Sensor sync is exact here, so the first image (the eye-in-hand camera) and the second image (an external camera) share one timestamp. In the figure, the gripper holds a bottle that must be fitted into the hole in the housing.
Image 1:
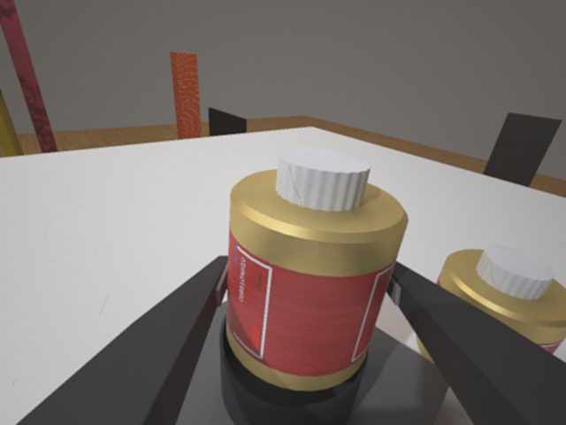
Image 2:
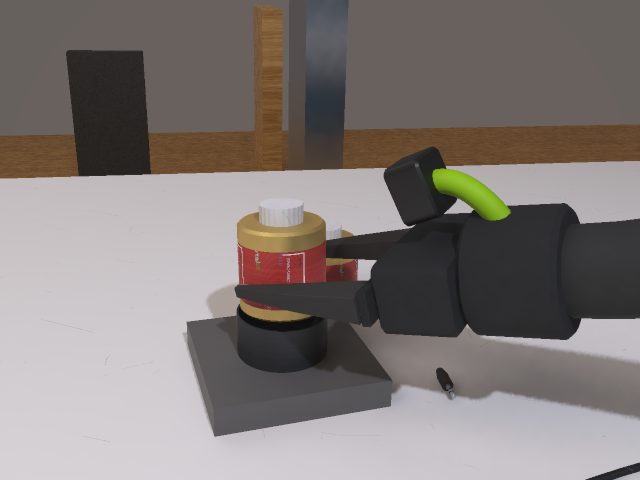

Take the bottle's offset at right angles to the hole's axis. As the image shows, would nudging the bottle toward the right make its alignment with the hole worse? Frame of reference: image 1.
Yes

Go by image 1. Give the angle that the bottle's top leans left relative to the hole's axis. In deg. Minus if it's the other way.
-1

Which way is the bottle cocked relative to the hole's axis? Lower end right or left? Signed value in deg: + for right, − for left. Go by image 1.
-1

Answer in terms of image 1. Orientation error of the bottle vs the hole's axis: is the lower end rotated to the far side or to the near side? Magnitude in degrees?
3 degrees to the near side

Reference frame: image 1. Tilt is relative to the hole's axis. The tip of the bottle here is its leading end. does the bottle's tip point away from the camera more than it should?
no
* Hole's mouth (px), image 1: (293, 330)
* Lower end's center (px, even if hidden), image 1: (296, 325)
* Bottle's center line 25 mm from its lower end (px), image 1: (304, 279)
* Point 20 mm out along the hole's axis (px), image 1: (298, 296)
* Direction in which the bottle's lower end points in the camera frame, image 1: [-0.10, 0.90, 0.42]
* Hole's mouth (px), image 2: (282, 309)
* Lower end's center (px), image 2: (283, 305)
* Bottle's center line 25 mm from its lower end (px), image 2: (282, 272)
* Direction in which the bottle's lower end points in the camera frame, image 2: [0.00, 0.95, 0.31]
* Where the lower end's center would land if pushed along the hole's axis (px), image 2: (283, 309)
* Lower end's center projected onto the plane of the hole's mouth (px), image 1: (295, 330)
